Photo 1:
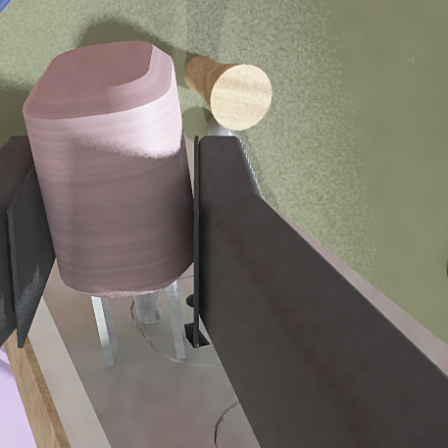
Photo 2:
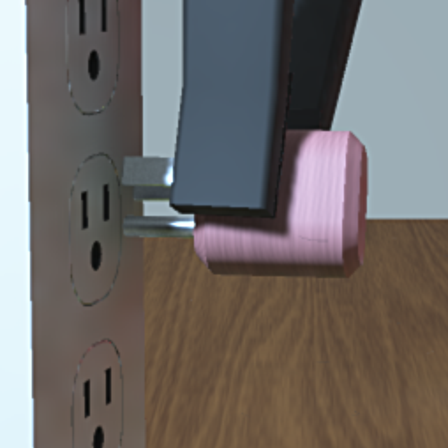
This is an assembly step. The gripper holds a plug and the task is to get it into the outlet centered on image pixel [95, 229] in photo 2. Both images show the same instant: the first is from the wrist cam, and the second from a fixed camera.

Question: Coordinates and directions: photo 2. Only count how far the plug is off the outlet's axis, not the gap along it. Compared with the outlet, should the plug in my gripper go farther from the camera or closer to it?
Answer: It should go closer to the camera.
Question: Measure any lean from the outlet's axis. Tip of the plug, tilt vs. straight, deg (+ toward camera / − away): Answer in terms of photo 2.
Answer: 8.2°
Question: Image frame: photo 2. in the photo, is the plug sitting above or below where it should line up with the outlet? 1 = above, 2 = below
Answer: 1
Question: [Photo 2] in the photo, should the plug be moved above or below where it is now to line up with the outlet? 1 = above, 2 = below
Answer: 2
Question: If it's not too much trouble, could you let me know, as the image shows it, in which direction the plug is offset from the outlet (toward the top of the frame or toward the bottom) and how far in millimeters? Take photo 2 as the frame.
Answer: Toward the top of the frame, 7 mm
